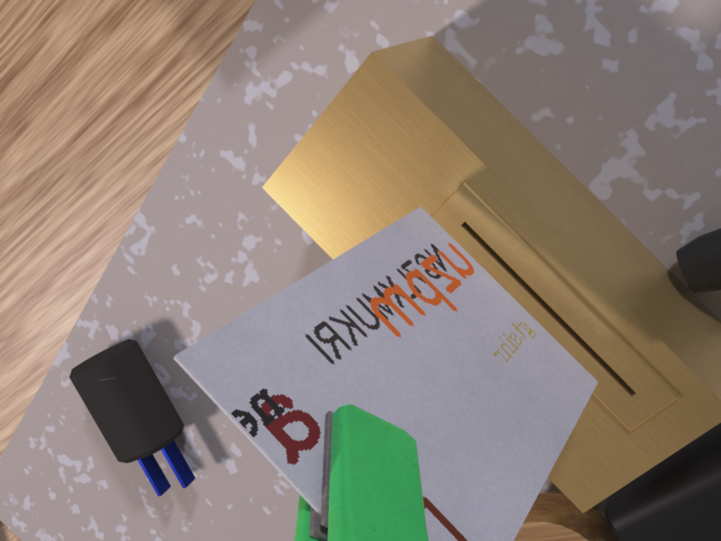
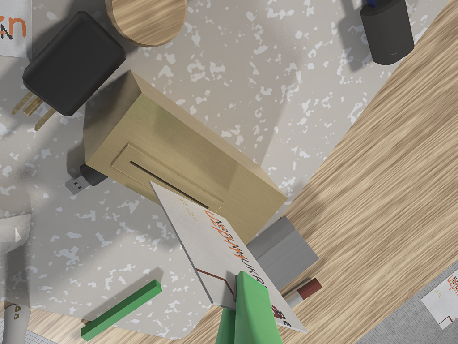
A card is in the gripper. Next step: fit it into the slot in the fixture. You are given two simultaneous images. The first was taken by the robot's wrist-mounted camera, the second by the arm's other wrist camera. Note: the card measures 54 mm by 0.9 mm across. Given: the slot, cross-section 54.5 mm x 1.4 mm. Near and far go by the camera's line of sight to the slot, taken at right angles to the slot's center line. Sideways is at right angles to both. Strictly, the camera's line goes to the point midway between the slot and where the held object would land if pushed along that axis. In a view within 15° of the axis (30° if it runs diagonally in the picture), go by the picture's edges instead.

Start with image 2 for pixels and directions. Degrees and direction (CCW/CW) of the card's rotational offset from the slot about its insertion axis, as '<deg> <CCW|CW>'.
2 CCW

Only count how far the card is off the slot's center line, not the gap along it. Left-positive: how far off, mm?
-5.5 mm

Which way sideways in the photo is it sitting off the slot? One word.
right

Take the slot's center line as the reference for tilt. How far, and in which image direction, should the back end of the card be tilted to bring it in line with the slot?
4° to the left

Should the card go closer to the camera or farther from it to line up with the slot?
Closer

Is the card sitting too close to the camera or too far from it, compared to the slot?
Too far

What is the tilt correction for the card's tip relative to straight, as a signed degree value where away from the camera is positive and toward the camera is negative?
+2°

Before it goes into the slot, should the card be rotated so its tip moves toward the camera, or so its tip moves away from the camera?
It should be rotated so its tip moves away from the camera.
